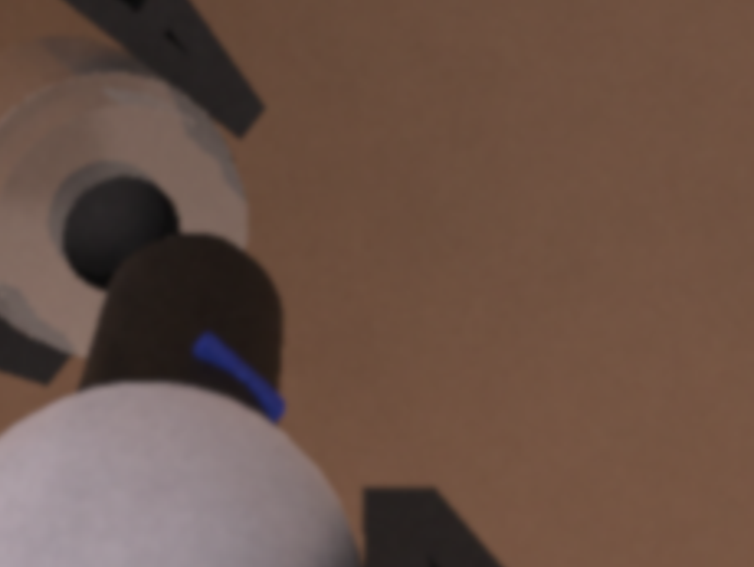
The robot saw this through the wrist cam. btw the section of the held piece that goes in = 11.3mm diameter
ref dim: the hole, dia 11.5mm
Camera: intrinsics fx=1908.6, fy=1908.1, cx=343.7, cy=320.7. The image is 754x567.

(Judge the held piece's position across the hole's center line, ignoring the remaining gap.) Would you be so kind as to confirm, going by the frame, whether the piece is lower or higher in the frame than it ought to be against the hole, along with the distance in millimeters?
Higher, 2.2 mm
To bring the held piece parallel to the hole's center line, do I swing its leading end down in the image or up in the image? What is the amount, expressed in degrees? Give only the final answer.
2 degrees down
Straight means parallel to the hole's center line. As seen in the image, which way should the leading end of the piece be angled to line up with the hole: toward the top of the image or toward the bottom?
bottom
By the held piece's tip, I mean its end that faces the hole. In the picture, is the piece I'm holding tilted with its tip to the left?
No
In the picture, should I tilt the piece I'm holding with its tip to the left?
Yes
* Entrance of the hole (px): (122, 235)
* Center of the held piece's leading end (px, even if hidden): (197, 293)
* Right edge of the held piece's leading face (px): (262, 294)
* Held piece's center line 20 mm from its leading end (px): (179, 396)
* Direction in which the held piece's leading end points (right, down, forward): [-0.01, -0.39, 0.92]
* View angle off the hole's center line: 23 degrees
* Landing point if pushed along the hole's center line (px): (122, 212)
